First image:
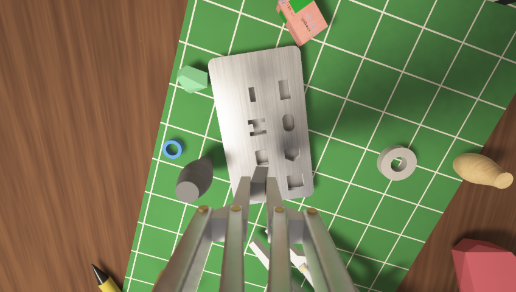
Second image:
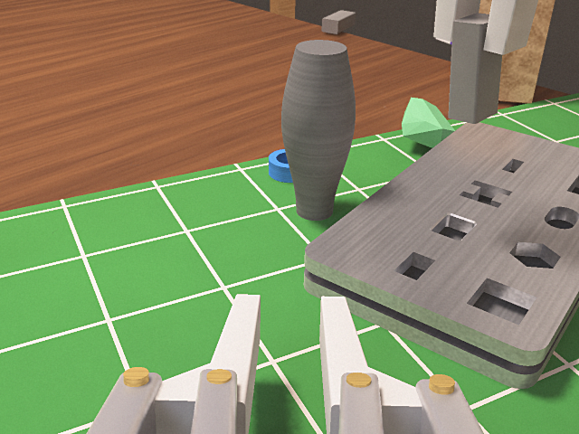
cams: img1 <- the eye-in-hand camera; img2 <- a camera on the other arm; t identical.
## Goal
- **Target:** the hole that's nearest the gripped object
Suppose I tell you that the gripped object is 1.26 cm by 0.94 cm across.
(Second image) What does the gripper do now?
Tilt the gripped object's rear end 6° right and 2° toward the camera, pivoting on its tip. Roll it 10° counterclockwise, as seen from its rear end. Then slide it straight in.
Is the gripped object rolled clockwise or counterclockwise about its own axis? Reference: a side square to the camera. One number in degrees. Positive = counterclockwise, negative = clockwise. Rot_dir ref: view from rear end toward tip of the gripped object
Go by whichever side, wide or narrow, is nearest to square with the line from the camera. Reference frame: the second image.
-31
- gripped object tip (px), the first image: (262, 174)
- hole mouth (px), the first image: (261, 157)
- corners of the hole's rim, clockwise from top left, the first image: (255, 151), (266, 149), (268, 163), (257, 165)
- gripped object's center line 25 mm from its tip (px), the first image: (258, 189)
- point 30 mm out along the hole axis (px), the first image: (262, 170)
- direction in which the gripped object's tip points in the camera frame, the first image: [0.12, -0.28, 0.95]
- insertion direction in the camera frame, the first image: [0.01, -0.27, 0.96]
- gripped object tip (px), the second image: (472, 115)
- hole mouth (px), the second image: (453, 226)
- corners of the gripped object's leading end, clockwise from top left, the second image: (446, 118), (470, 106), (498, 112), (475, 124)
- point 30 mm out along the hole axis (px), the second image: (468, 142)
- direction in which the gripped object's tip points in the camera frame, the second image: [0.07, 0.88, 0.47]
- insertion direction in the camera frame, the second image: [-0.01, 0.85, 0.52]
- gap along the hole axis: 39 mm
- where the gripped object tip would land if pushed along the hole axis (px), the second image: (453, 226)
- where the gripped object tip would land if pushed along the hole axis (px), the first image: (261, 157)
